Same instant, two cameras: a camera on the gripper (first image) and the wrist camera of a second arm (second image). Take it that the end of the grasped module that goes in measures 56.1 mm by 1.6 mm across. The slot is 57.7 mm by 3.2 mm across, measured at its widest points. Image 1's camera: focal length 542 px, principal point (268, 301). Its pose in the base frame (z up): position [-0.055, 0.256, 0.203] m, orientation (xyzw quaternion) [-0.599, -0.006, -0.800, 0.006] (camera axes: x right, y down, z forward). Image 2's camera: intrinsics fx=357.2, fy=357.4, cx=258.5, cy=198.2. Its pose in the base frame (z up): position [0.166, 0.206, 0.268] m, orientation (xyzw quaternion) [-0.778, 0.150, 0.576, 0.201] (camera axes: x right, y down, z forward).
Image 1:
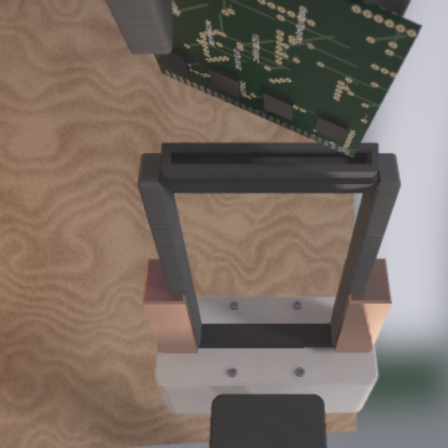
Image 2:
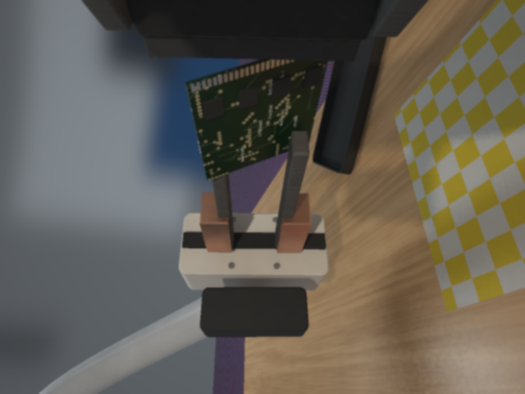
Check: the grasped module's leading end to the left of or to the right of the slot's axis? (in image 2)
right
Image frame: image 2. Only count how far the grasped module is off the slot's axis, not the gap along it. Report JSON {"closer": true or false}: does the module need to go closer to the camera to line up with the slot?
{"closer": true}
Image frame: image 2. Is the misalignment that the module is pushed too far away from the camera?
Yes
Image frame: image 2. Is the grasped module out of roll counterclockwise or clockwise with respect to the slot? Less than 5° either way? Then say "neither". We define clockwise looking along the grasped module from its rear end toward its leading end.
clockwise
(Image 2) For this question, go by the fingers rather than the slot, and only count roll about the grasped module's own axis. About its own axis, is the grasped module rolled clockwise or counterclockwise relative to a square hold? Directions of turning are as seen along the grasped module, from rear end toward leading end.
clockwise
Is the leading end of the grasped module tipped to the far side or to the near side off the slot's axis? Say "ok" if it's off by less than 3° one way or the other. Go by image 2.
ok
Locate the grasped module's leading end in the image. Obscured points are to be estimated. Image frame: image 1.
(258, 113)
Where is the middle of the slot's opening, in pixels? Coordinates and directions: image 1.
(270, 157)
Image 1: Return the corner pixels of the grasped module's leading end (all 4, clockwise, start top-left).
(167, 70), (352, 151), (349, 156), (164, 75)
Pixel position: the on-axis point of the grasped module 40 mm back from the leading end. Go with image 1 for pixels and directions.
(255, 34)
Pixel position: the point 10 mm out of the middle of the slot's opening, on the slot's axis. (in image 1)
(271, 146)
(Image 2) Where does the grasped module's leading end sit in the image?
(262, 60)
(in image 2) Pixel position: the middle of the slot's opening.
(252, 49)
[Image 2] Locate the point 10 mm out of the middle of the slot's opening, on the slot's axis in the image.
(252, 75)
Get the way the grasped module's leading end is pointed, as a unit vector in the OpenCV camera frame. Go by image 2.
[0.02, -0.47, -0.88]
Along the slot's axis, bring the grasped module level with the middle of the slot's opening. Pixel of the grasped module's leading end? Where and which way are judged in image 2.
(263, 31)
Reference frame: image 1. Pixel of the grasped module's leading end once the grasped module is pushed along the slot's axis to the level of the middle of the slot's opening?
(258, 127)
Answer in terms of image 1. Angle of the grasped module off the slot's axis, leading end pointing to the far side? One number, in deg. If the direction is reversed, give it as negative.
-1
